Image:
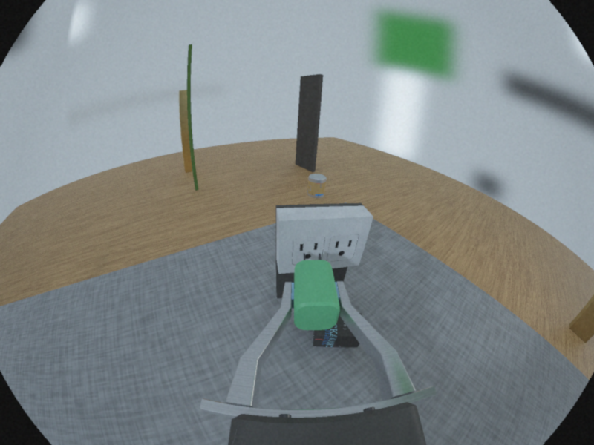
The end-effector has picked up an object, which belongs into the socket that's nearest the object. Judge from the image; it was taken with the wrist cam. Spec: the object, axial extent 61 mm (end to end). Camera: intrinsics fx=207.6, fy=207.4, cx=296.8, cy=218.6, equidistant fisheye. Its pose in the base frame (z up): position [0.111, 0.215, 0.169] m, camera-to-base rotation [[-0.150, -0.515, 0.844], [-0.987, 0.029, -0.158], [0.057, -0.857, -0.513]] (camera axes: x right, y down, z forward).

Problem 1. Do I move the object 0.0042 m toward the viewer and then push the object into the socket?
No. Swing the object's back end 8 degrees to the right and 8 degrees away from the viewer, pivoting on its tip. Turn it 3 degrees clockwise, as seen from its back end. Then make that move, and guide it straight in.
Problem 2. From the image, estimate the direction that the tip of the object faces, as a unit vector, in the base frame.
[0.99, -0.15, -0.08]
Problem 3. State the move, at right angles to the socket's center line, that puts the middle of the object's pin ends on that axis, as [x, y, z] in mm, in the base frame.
[0.0, 1.5, 3.9]
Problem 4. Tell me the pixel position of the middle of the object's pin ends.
(311,260)
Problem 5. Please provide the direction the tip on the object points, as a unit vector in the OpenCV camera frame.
[0.00, -0.45, 0.89]
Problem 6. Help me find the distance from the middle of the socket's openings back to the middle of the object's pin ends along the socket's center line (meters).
0.0080 m
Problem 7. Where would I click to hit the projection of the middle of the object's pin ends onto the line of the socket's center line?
(310,257)
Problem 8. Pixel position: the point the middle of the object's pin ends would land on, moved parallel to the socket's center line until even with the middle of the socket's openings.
(309,254)
